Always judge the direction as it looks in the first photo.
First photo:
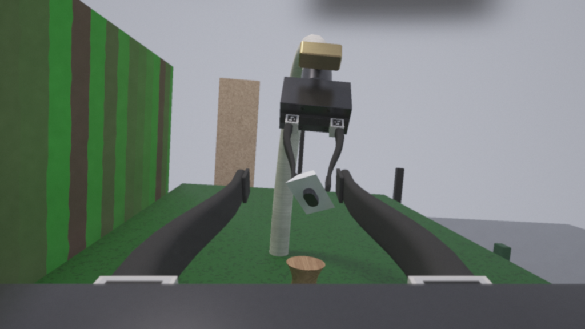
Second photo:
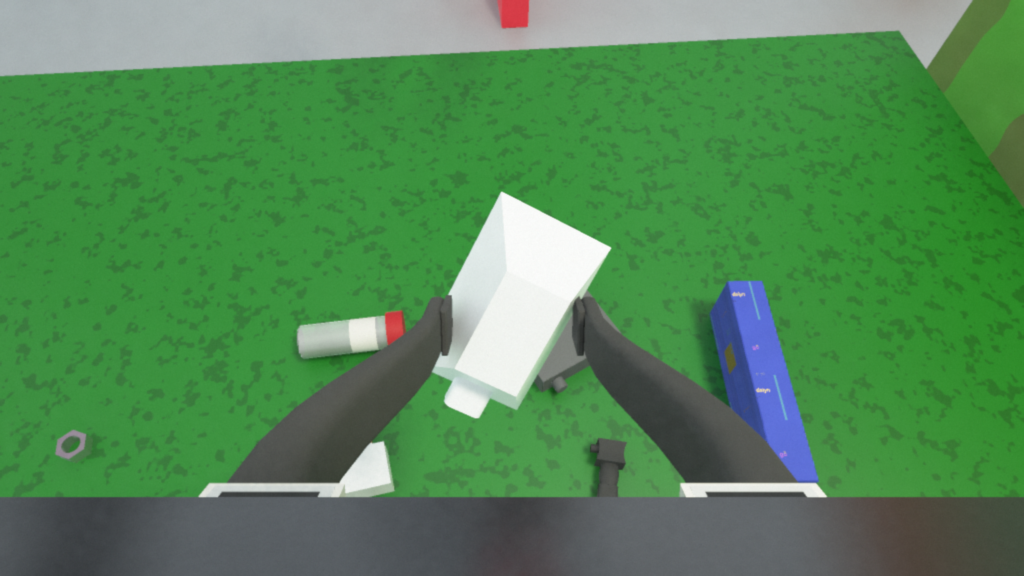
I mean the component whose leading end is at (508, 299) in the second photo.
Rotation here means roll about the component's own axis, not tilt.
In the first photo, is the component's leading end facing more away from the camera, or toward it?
Toward
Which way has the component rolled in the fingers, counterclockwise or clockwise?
Counterclockwise
